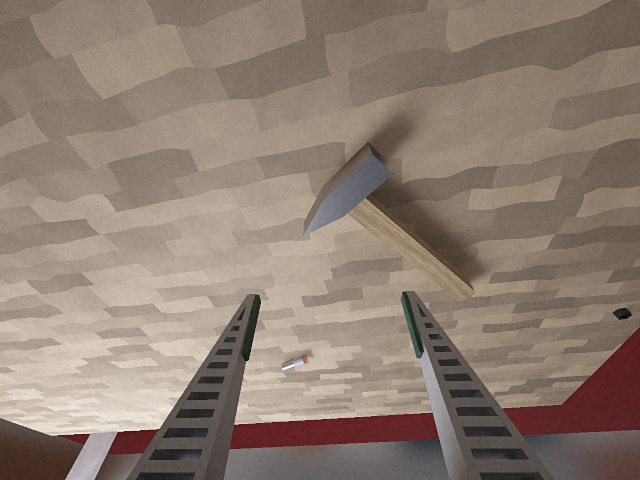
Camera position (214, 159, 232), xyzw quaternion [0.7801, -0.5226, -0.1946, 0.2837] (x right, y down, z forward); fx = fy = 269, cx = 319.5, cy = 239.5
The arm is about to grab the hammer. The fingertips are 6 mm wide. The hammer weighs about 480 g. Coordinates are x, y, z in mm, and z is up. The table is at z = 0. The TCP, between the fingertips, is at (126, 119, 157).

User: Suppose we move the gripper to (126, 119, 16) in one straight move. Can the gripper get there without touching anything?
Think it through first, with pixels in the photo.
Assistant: Path of the gripper's tip: (330, 296) to (326, 162)
Height above the table: 157 mm to 16 mm
After 130 mm, a finger hits the hammer at (367, 163).
Answer: No
